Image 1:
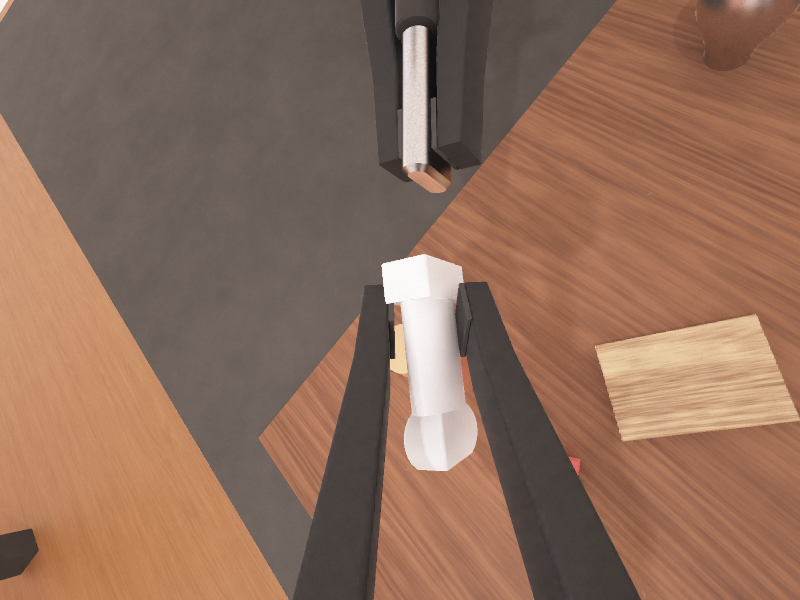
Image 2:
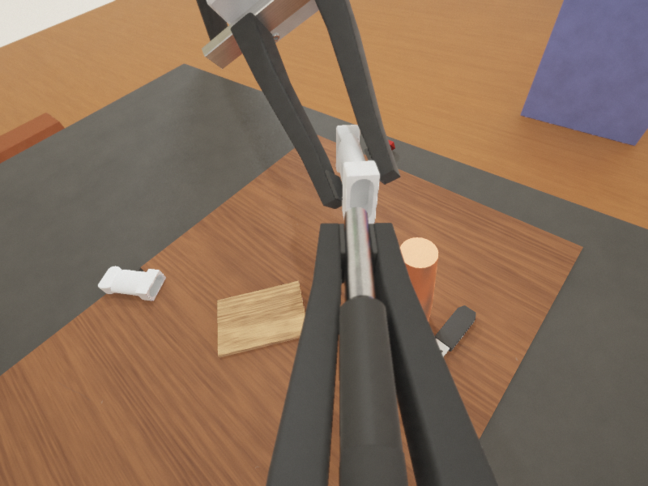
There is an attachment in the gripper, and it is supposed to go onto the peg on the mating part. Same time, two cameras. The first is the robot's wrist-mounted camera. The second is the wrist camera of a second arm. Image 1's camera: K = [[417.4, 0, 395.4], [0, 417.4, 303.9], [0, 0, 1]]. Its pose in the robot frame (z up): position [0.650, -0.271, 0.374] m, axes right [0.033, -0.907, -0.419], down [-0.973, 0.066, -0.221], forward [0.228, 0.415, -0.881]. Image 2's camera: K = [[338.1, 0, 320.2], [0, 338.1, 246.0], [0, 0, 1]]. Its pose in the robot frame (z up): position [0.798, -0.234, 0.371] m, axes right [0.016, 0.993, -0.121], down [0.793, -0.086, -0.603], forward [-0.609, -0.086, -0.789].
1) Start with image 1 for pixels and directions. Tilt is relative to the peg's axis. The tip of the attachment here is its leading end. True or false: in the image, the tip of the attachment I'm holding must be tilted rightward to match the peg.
True
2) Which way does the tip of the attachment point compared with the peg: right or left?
Left
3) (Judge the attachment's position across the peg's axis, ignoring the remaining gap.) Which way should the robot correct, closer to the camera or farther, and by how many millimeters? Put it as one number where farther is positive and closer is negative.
-6.8 mm
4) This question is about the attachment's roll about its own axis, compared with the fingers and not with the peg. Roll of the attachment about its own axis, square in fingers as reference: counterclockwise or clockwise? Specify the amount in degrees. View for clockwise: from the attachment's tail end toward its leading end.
Counterclockwise, 31 degrees
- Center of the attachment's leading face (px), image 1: [423, 265]
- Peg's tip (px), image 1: [427, 182]
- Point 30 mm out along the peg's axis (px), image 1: [428, 284]
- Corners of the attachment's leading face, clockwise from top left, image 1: [379, 264], [424, 253], [462, 266], [423, 274]
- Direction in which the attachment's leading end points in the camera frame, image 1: [-0.10, -0.99, 0.11]
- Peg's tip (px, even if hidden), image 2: [355, 226]
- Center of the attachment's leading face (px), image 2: [361, 201]
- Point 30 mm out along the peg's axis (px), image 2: [352, 182]
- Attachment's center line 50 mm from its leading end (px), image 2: [347, 149]
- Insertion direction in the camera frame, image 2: [-0.03, 0.71, -0.71]
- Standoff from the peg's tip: 23.1 mm
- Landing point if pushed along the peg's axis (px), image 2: [364, 236]
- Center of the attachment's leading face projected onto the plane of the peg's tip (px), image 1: [423, 191]
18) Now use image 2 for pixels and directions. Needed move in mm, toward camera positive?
6.0 mm
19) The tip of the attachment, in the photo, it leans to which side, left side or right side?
right
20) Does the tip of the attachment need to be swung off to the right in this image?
No.
